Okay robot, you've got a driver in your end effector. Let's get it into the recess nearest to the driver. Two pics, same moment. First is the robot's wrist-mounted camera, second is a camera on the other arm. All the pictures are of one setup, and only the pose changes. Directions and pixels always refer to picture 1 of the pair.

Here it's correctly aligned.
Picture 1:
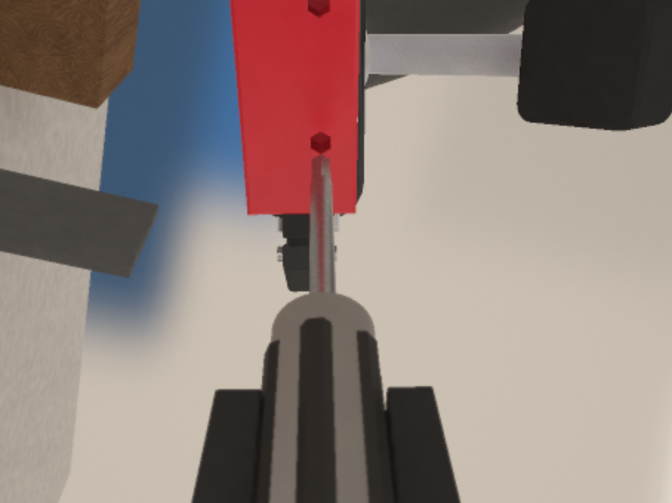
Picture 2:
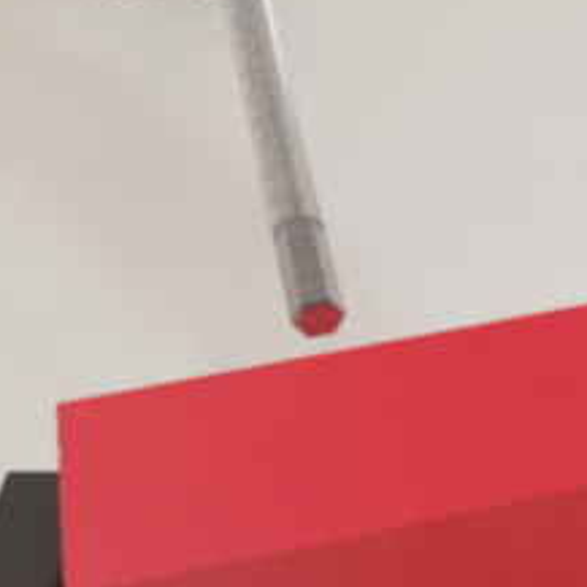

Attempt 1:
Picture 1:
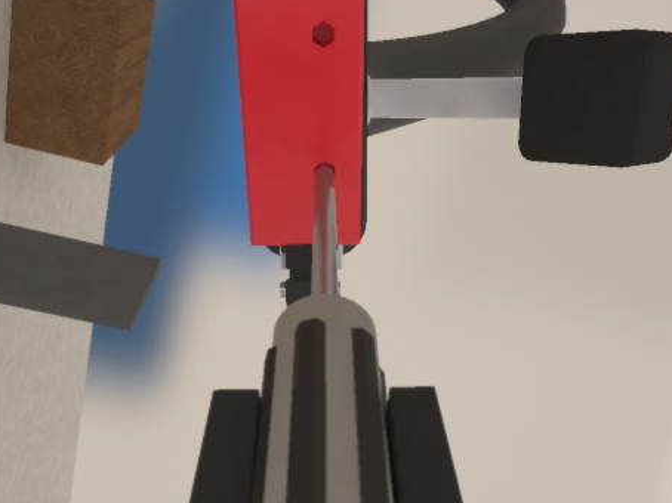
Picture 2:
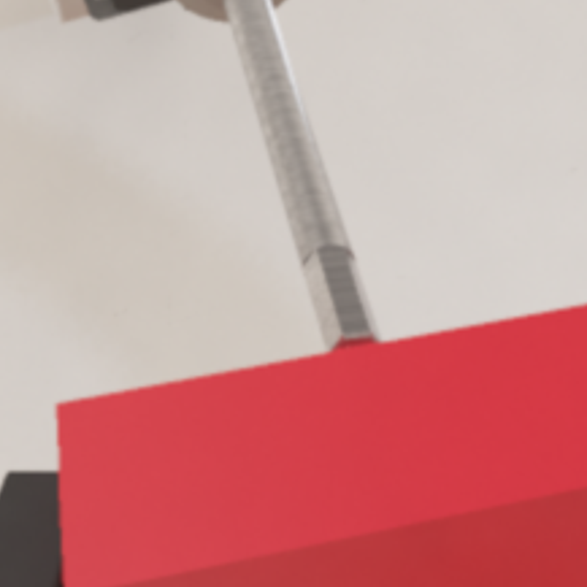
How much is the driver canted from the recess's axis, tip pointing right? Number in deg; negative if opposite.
+1
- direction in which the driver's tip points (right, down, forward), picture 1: [-0.01, -0.58, 0.81]

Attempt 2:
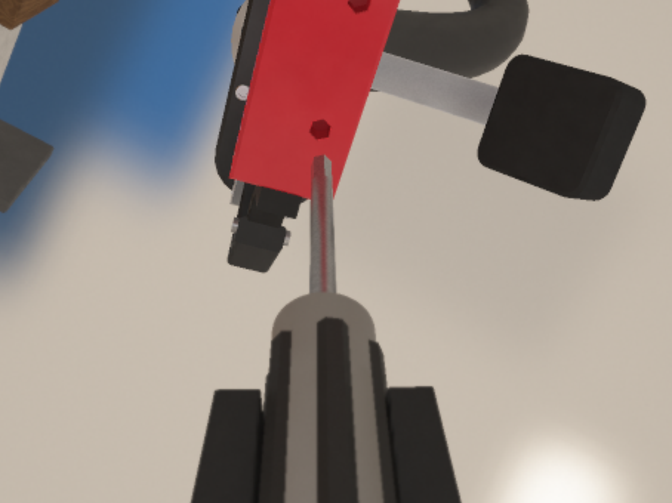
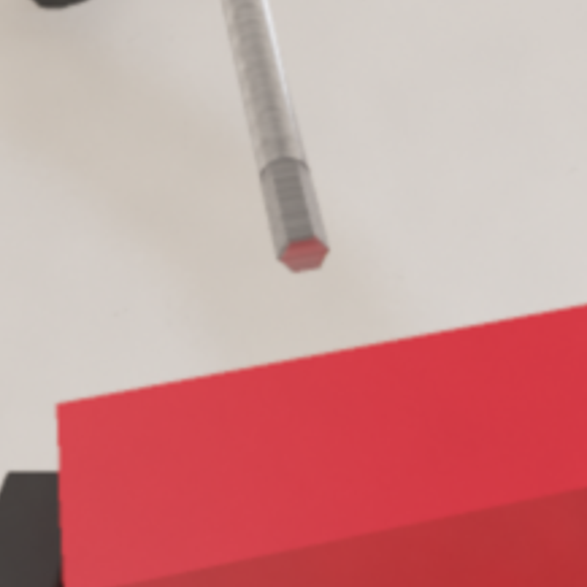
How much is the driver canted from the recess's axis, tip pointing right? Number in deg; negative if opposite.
0
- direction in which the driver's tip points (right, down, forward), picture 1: [-0.02, -0.61, 0.79]

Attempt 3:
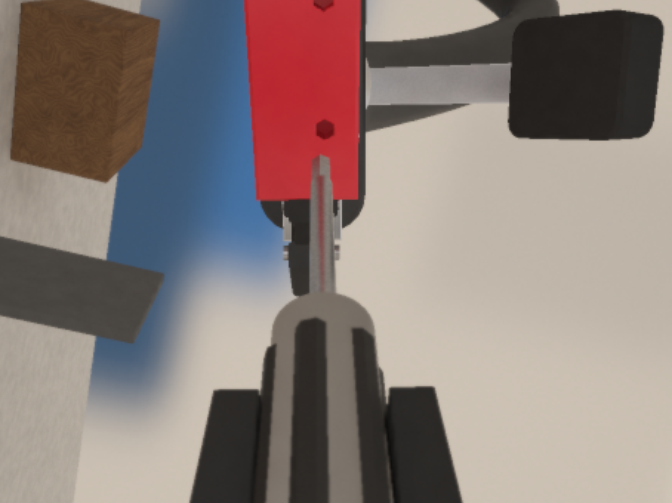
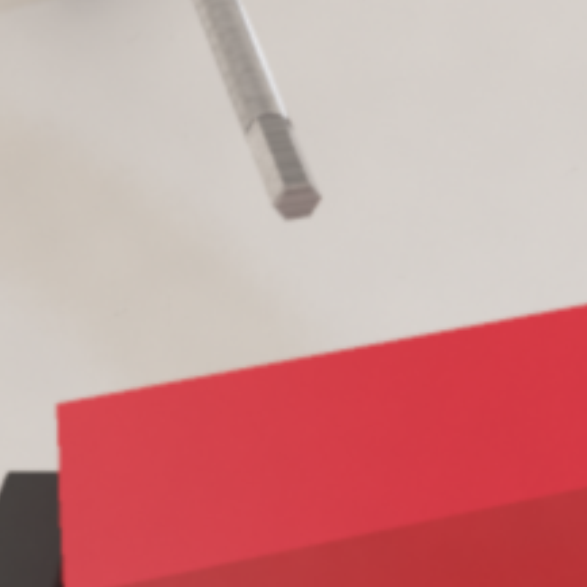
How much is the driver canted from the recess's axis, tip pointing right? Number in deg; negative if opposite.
0
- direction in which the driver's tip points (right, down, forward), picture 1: [-0.02, -0.61, 0.79]

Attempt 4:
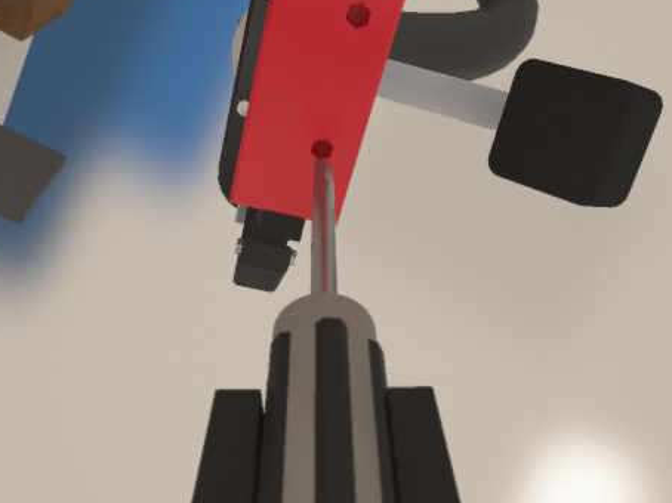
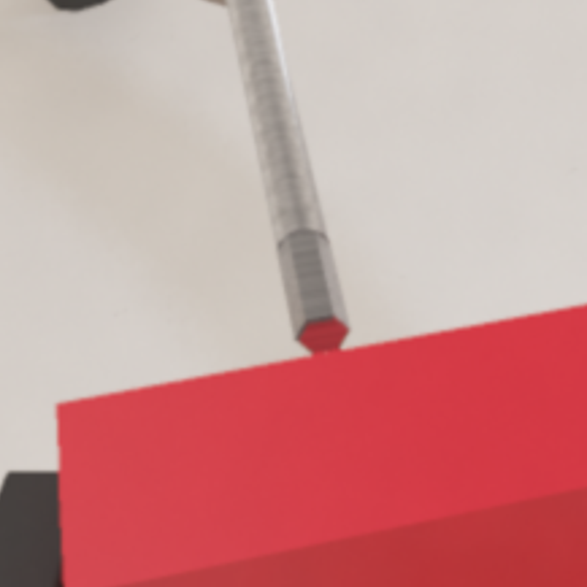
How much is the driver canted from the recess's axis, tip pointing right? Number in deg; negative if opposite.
0
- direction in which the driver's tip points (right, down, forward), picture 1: [-0.02, -0.60, 0.80]

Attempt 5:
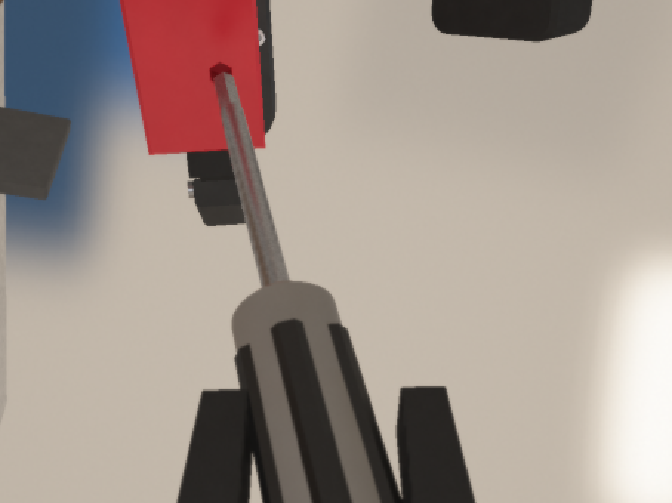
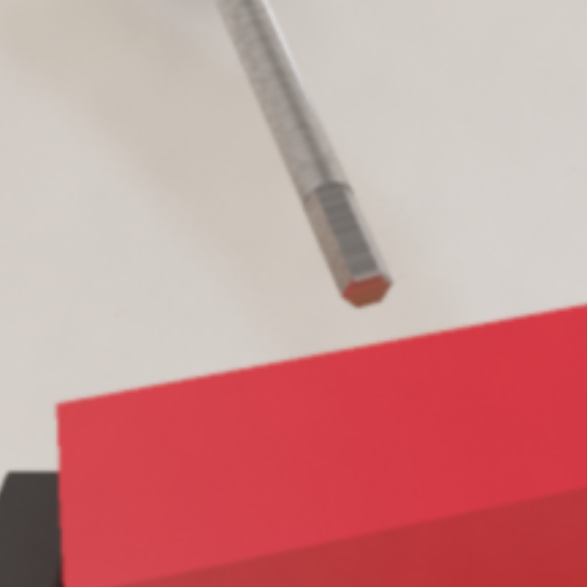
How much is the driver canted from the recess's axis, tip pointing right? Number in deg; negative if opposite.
-7
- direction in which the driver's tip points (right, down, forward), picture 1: [-0.23, -0.77, 0.59]
